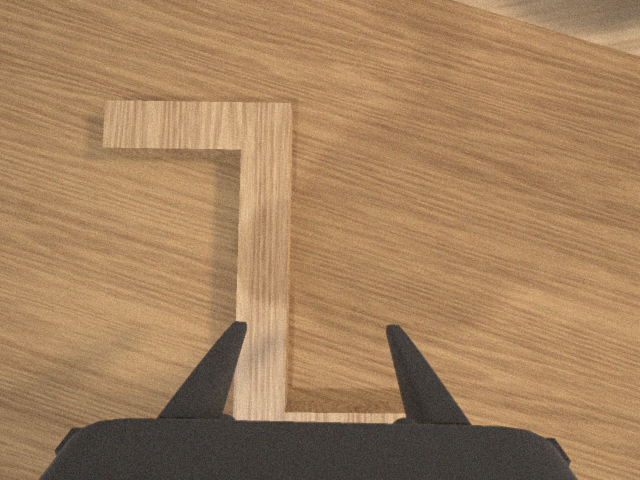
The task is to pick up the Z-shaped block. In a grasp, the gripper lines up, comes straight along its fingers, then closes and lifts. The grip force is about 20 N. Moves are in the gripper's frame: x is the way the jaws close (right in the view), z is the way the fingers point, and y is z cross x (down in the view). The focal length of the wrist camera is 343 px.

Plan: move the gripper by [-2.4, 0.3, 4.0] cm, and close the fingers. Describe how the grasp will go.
It's held firmly, and lifts cleanly.

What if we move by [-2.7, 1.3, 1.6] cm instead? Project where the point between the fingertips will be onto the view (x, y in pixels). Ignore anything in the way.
[246, 329]

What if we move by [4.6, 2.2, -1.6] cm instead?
[463, 422]
